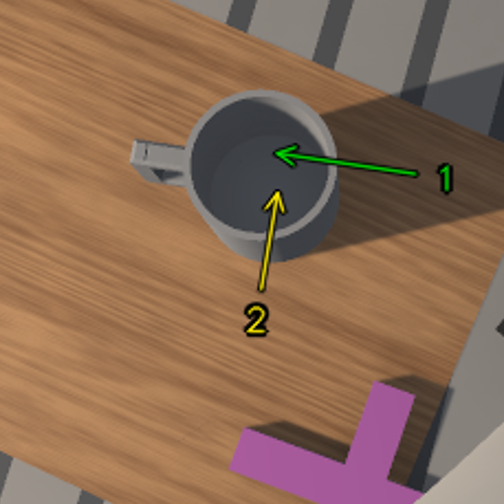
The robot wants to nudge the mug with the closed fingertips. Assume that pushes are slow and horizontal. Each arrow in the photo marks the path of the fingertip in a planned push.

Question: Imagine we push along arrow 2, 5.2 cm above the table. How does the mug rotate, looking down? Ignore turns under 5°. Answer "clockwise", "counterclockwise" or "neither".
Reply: counterclockwise
